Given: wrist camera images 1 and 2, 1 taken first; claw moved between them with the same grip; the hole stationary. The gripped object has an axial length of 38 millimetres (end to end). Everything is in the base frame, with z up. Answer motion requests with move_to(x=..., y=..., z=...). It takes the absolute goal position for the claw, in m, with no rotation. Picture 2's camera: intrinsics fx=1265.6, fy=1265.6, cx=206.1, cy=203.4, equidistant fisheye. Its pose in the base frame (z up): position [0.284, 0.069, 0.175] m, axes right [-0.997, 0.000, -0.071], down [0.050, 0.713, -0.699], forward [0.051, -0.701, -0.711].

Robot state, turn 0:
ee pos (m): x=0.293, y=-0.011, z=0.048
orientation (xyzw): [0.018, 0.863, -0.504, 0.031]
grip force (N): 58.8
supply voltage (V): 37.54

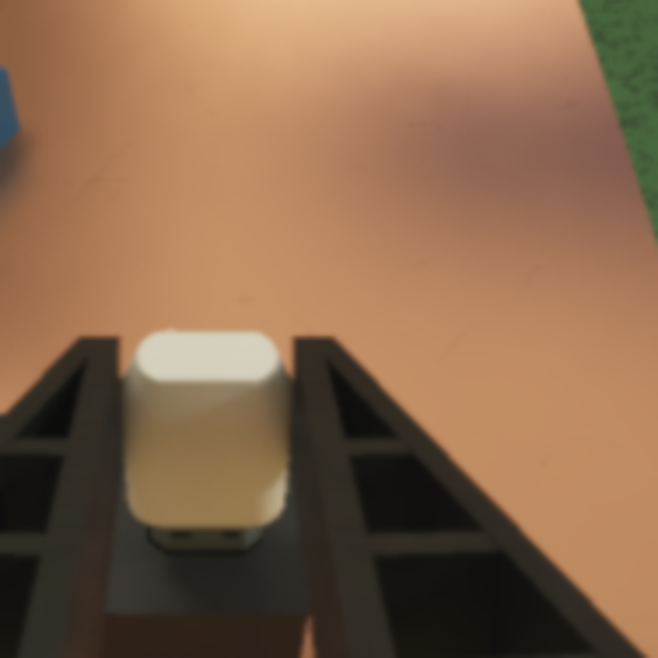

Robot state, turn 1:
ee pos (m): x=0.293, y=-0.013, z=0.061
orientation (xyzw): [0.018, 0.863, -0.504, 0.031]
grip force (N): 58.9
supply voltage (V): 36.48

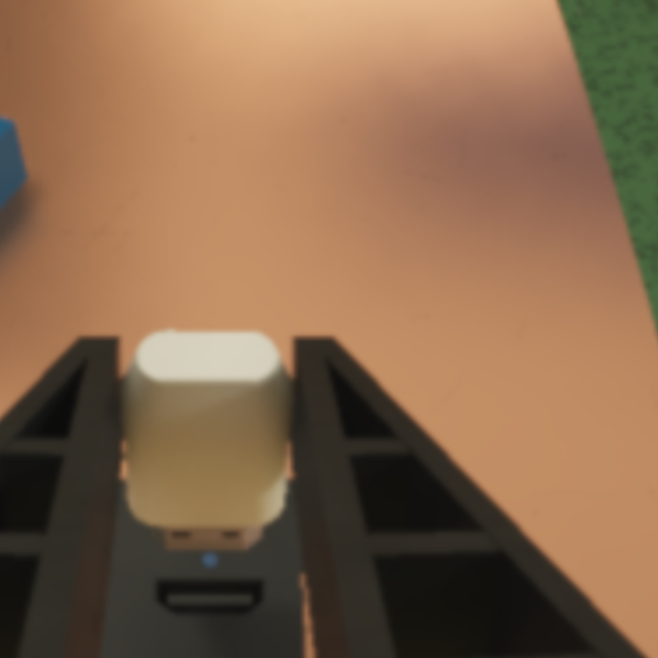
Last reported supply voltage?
36.48 V
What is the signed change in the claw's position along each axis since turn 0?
x=0.000, y=-0.002, z=0.013
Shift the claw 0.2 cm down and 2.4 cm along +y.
move_to(x=0.293, y=0.011, z=0.059)
